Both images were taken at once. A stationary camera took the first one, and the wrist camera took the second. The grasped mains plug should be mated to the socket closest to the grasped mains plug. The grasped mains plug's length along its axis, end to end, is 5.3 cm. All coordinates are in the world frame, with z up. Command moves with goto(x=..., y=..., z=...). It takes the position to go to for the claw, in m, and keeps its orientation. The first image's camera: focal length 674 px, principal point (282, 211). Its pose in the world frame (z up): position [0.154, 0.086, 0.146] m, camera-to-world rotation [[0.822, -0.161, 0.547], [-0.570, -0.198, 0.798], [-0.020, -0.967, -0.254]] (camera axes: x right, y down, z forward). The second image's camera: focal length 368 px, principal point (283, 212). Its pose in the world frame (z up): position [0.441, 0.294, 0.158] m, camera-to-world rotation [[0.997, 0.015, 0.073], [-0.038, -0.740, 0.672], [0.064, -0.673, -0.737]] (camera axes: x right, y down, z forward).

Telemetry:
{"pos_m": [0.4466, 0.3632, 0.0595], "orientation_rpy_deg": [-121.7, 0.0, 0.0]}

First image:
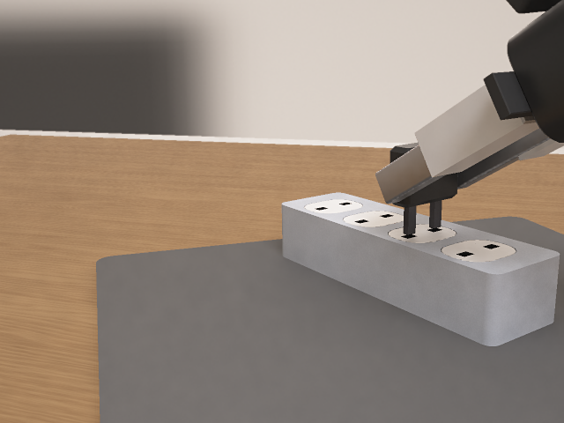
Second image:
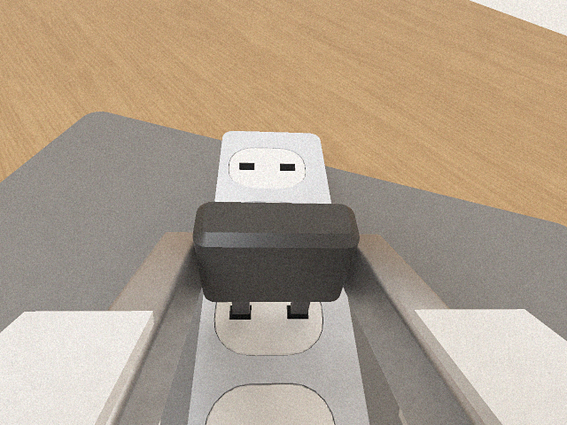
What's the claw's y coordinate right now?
0.3632 m
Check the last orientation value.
[-121.7, 0.0, 0.0]
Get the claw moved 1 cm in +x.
goto(x=0.4566, y=0.3632, z=0.0595)
